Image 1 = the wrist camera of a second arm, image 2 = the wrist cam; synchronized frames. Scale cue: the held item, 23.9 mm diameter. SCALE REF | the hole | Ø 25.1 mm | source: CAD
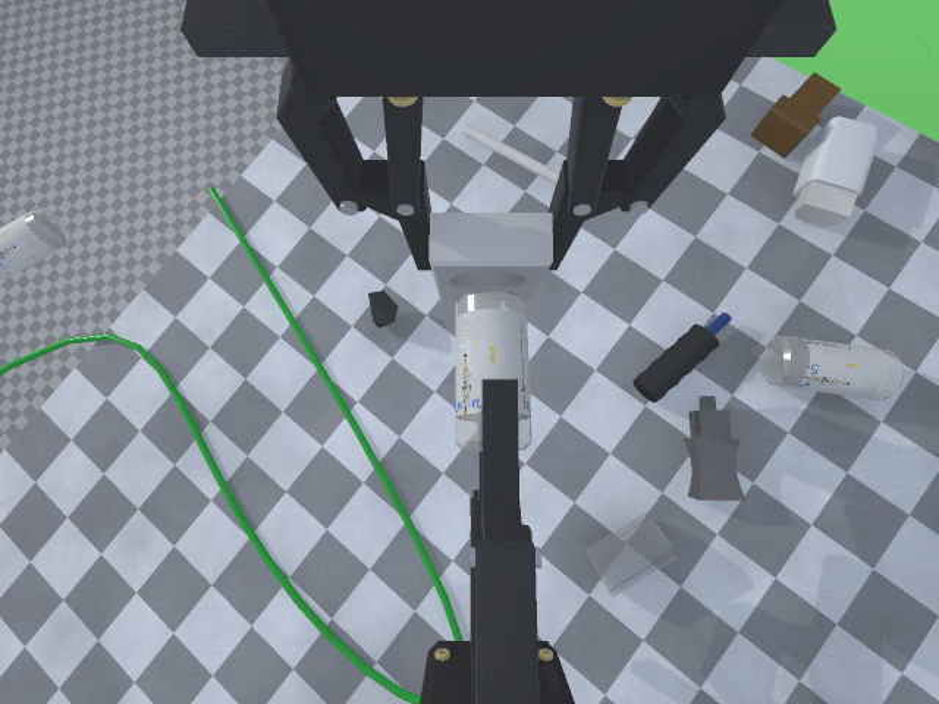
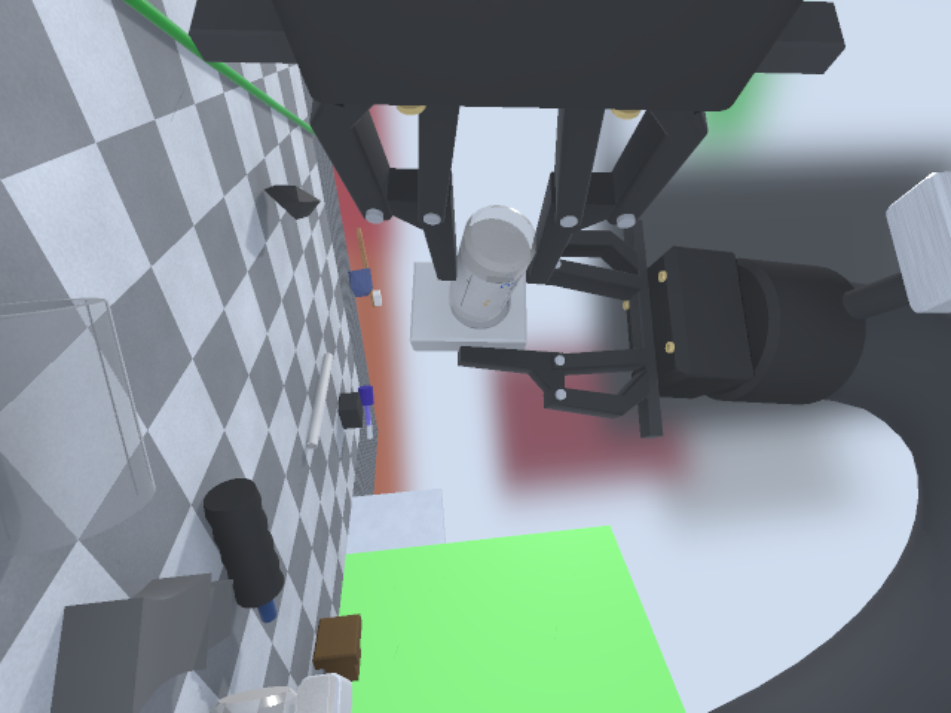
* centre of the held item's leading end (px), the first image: (490, 300)
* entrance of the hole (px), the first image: (487, 282)
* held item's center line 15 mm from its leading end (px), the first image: (491, 342)
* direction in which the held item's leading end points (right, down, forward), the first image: [-0.01, -0.96, 0.26]
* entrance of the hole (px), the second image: (480, 299)
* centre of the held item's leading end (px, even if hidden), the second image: (476, 296)
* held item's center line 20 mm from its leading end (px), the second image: (485, 276)
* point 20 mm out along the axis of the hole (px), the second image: (481, 279)
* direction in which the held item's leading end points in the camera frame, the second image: [-0.16, 0.27, 0.95]
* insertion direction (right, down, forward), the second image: [-0.01, 0.28, 0.96]
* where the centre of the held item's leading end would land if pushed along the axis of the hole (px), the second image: (476, 302)
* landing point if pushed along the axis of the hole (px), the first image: (490, 283)

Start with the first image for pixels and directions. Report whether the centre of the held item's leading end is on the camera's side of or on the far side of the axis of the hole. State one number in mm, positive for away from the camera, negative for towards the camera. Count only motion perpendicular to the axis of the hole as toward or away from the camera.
1.7

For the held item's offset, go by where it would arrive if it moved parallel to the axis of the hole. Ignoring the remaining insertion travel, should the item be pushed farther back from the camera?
No.

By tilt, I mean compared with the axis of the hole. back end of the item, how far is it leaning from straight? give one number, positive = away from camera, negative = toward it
-8.8°

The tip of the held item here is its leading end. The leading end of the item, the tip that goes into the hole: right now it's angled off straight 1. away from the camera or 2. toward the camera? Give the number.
1

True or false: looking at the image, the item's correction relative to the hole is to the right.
False

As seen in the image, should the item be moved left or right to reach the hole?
Left

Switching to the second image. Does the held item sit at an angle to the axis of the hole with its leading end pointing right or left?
left
